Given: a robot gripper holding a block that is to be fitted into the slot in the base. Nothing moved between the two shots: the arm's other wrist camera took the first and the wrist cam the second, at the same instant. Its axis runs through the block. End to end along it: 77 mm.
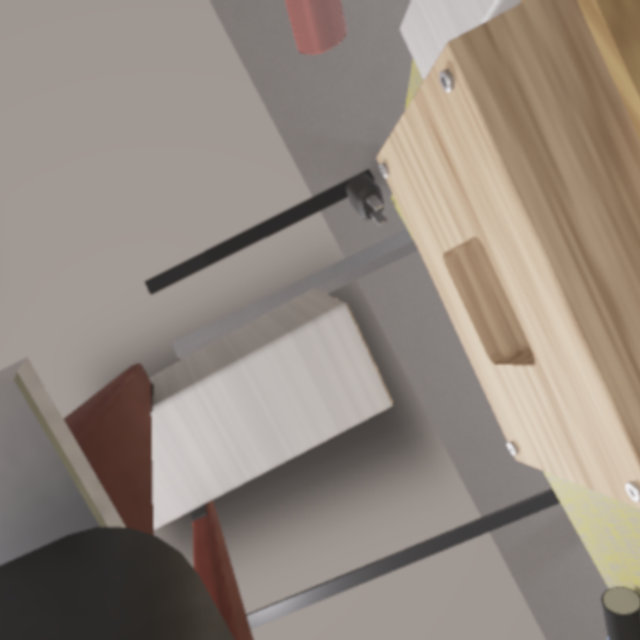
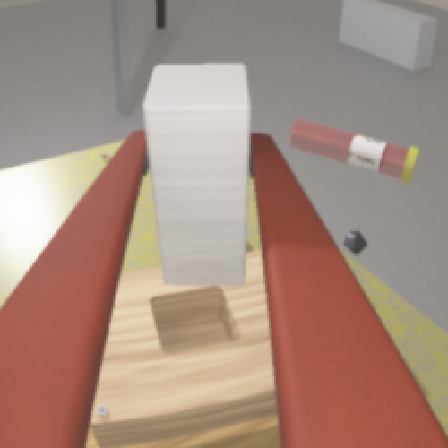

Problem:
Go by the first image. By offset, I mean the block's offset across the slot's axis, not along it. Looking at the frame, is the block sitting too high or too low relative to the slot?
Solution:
Too high
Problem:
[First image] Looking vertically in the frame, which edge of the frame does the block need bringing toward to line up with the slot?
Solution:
The bottom edge
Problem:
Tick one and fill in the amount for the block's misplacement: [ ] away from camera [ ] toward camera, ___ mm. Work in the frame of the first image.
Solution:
Away from camera, 2.3 mm
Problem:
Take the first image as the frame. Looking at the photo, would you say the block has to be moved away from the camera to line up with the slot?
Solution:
No
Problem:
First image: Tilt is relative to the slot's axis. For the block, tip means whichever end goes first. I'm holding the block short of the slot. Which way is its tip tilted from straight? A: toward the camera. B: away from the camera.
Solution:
B
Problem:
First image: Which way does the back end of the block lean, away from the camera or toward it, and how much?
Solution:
Toward the camera, 3 degrees.
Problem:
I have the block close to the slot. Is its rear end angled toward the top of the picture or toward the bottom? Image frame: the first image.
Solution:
Bottom
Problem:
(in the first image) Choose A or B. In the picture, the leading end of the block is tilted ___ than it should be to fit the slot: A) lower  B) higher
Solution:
B
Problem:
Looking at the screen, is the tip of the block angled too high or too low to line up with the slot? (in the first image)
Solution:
Too high
